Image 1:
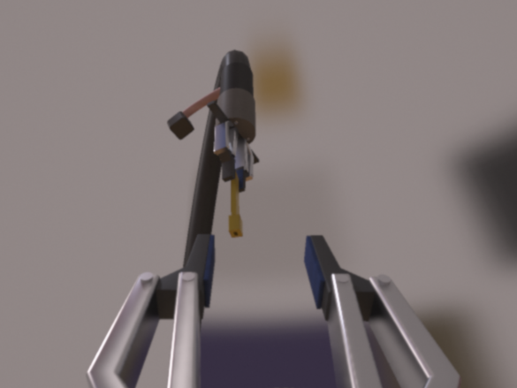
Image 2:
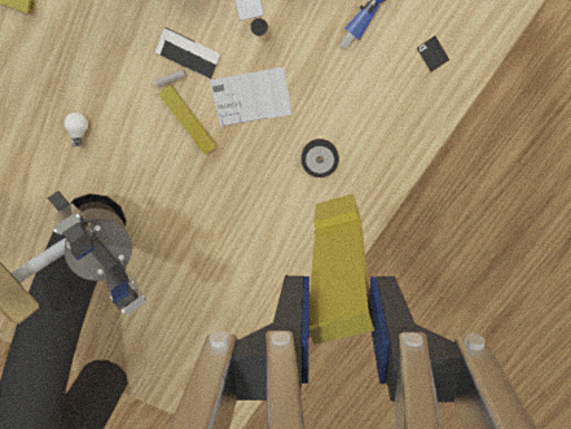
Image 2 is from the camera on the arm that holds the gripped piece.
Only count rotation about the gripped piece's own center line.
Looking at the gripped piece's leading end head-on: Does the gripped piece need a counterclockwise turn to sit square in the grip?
Yes
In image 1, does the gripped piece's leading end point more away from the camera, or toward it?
Toward
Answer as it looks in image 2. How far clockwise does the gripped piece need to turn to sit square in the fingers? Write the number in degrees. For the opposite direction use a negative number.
18
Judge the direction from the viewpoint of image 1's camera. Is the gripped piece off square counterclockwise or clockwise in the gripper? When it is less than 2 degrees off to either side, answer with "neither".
Clockwise
